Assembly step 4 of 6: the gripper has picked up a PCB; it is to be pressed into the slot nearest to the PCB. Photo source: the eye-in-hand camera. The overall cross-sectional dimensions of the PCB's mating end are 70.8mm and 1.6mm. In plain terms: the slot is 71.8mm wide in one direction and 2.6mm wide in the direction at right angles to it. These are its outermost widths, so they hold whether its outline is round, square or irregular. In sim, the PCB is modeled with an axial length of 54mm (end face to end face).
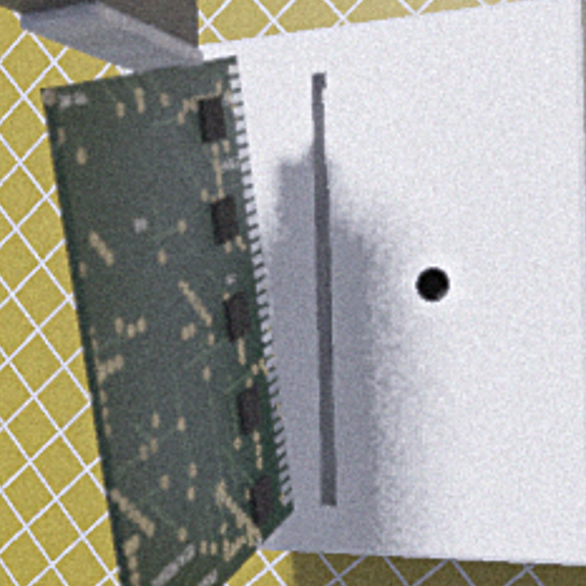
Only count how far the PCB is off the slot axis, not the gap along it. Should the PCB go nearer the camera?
Yes
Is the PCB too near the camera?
No
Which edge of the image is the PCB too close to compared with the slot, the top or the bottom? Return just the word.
bottom
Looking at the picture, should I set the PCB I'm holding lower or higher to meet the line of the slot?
higher
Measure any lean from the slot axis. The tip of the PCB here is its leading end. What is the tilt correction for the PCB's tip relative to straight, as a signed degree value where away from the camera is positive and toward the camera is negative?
-2.1°
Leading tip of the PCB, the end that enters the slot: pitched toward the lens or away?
Away
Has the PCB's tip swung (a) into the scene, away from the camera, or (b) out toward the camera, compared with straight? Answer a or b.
a
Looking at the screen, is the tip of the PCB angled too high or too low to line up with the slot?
Too high
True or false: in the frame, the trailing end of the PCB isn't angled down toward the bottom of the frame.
False
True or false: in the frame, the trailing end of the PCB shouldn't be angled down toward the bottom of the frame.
True
